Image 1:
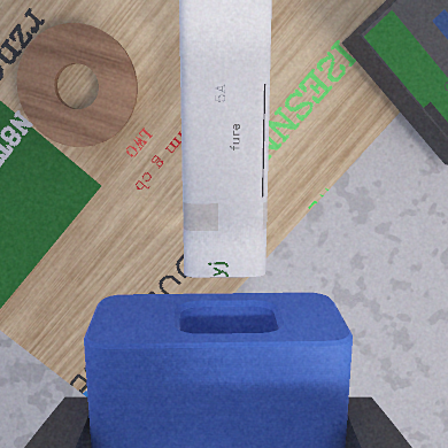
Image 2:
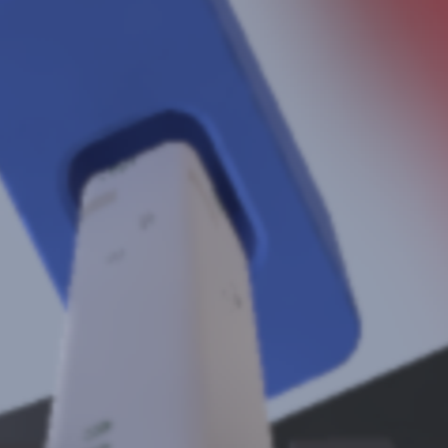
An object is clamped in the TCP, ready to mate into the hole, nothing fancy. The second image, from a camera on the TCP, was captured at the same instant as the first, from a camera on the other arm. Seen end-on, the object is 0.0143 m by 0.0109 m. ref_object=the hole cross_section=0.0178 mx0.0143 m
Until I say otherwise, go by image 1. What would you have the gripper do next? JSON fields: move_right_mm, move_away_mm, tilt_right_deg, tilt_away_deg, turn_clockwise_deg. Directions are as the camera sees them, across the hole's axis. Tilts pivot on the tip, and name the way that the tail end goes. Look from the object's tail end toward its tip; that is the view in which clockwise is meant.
{"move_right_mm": 0.8, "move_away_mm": -0.6, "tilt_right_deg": 0, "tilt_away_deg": 0, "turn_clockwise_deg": 0}
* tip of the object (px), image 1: x=224, y=267
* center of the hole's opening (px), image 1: x=228, y=315
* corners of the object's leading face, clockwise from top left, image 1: x=184, y=259, x=260, y=258, x=266, y=277, x=183, y=278
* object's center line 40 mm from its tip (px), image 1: x=224, y=31
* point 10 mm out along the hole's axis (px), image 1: x=228, y=263
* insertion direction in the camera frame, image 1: [0.00, 0.95, 0.32]
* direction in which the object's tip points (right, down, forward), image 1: [0.00, 0.95, 0.31]
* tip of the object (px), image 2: x=165, y=229
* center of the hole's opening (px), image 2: x=162, y=214
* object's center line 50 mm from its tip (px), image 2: x=166, y=425
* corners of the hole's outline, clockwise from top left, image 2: x=52, y=162, x=191, y=98, x=270, y=264, x=134, y=327
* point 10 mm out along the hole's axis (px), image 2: x=162, y=242
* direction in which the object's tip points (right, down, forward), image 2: [-0.03, -0.18, 0.98]
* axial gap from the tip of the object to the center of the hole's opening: 9.0 mm
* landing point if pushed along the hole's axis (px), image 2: x=165, y=204
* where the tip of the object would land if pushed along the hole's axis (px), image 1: x=224, y=314
